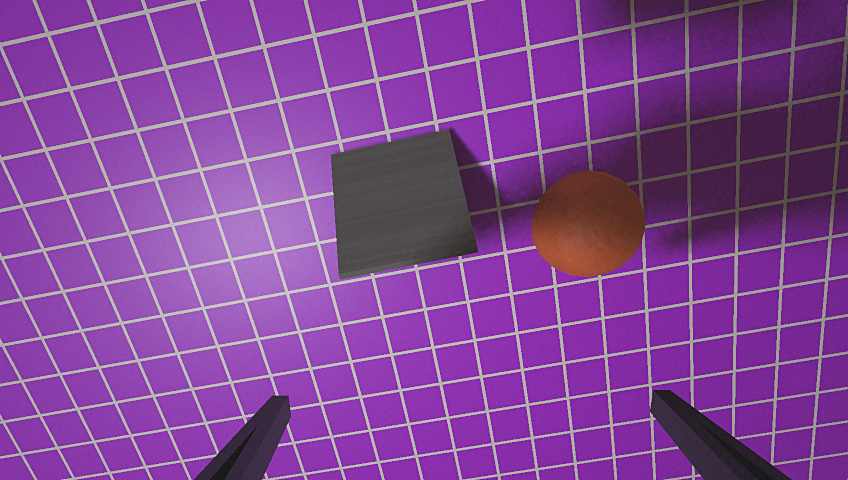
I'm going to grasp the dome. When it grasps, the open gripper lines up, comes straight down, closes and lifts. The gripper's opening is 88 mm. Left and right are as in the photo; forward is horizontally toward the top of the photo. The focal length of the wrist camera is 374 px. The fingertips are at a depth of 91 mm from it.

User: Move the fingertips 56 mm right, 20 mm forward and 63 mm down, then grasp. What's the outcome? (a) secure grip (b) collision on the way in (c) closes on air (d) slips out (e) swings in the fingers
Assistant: d

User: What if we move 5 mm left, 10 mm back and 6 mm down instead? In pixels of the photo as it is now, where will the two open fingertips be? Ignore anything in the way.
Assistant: [284, 423] and [614, 418]
